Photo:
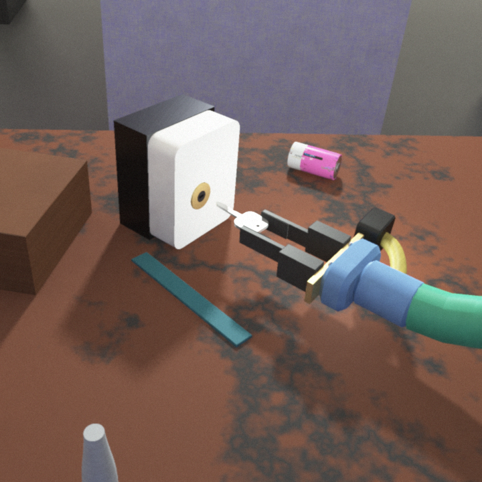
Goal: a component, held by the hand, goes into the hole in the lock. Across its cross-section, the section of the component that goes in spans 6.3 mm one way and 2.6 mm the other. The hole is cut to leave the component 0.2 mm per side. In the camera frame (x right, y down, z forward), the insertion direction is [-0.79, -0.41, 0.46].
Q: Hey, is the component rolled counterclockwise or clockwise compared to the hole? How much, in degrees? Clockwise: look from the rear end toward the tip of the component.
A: Can't tell exactly from this view: somewhere between 19° clockwise and 48° counterclockwise. I'd look again from closer, or from another side.
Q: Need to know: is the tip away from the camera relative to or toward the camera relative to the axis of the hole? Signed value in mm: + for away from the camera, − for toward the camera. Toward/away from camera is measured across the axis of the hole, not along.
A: 1.0
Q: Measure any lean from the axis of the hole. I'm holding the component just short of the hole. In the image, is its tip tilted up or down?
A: Up
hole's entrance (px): (201, 196)
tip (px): (216, 202)
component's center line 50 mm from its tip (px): (255, 225)
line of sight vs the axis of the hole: 57°
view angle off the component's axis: 57°
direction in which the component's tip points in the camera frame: [-0.74, -0.47, 0.49]
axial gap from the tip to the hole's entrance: 18.4 mm
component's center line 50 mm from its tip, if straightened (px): (257, 222)
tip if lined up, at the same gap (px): (215, 203)
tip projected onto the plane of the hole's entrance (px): (202, 195)
